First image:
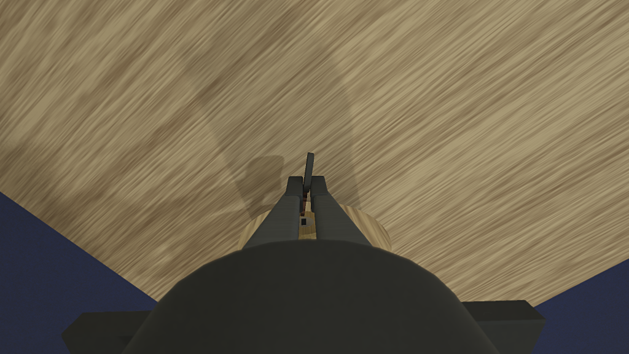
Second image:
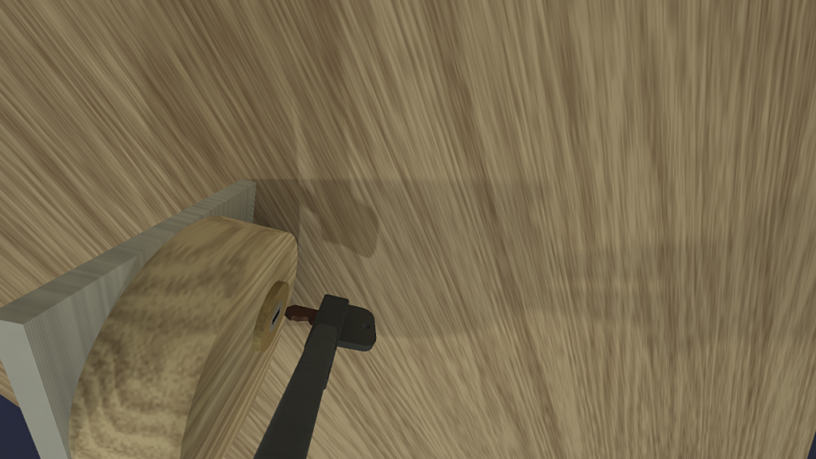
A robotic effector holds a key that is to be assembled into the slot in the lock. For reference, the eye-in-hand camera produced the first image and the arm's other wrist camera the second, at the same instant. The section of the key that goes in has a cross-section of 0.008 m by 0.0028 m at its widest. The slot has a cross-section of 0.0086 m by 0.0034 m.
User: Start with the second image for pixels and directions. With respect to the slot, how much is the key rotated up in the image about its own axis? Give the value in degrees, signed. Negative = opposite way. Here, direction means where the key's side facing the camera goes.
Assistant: +1
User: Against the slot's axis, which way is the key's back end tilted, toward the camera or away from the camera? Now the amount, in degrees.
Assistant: away, 13°
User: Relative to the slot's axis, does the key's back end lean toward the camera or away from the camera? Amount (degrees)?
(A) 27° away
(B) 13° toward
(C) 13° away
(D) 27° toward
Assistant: C
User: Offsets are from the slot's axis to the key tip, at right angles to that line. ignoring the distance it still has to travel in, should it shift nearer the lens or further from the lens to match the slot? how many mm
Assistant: nearer the lens, 2 mm
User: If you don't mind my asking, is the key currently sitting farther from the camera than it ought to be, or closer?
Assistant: farther
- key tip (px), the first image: [302, 215]
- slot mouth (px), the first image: [303, 221]
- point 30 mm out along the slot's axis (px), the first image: [302, 181]
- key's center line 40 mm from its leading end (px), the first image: [310, 159]
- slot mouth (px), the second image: [276, 316]
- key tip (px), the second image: [285, 311]
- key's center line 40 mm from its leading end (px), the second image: [366, 329]
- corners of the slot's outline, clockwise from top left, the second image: [280, 307], [279, 312], [271, 325], [272, 320]
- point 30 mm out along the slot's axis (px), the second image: [341, 330]
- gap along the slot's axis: 3 mm
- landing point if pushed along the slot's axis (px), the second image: [279, 309]
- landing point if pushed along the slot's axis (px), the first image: [302, 219]
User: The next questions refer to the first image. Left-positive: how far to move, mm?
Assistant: -1 mm
